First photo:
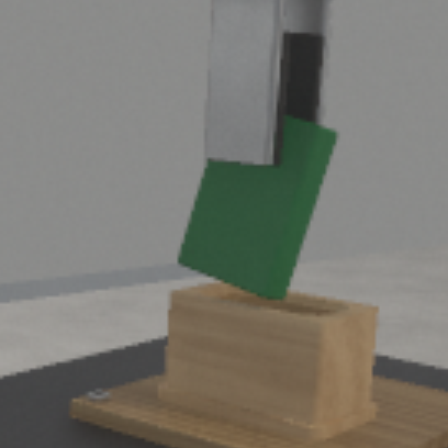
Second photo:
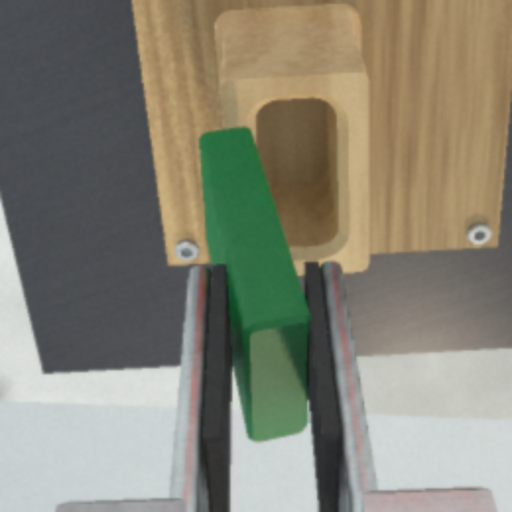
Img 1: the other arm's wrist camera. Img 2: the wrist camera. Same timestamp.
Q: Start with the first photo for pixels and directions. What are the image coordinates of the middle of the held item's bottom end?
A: [229, 281]

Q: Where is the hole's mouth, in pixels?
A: [272, 299]

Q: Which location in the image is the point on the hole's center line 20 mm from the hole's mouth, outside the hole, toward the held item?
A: [277, 223]

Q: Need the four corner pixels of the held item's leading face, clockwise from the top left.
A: [177, 263], [196, 266], [282, 300], [264, 298]

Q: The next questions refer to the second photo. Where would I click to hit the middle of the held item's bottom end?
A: [227, 185]

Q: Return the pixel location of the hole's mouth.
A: [298, 182]

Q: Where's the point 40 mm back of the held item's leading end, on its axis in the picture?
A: [273, 366]

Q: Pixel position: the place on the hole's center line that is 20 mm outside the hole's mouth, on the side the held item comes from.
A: [305, 246]

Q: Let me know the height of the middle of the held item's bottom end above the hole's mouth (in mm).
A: 5.8 mm

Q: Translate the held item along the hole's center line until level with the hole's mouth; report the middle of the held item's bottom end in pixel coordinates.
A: [227, 168]

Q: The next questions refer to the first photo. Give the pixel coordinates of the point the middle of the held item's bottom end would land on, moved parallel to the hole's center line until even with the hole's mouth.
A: [227, 304]

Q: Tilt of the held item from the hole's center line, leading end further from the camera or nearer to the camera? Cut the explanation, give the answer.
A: Nearer

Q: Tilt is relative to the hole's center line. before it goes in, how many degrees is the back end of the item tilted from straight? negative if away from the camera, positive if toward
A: -4°

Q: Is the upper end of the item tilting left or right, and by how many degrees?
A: Right, 14 degrees

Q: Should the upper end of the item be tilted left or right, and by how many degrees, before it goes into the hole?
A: Left, 14 degrees

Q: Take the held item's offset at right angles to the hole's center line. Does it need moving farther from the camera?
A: Yes.

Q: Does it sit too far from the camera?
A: No.

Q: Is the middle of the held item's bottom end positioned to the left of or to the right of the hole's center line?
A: Left

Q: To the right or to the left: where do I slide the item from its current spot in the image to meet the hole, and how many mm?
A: To the right, 11.5 mm

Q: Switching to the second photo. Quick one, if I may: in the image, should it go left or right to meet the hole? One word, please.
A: right

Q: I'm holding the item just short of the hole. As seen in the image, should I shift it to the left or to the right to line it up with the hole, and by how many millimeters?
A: To the right, 14.4 mm
